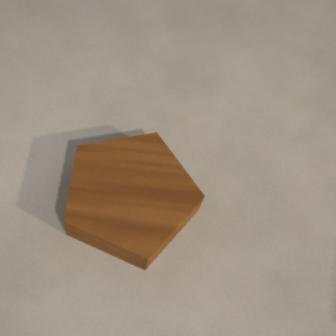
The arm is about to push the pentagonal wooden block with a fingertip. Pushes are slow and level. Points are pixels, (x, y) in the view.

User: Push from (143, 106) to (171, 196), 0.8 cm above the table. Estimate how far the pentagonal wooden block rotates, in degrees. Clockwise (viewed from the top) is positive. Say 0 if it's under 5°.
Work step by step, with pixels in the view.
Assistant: In the view, it goes mostly down.
The center of mass is at (129, 195).
The push's line passes right of the center of mass.
Pushing down, right of the center of mass, turns it clockwise.
Answer: 37
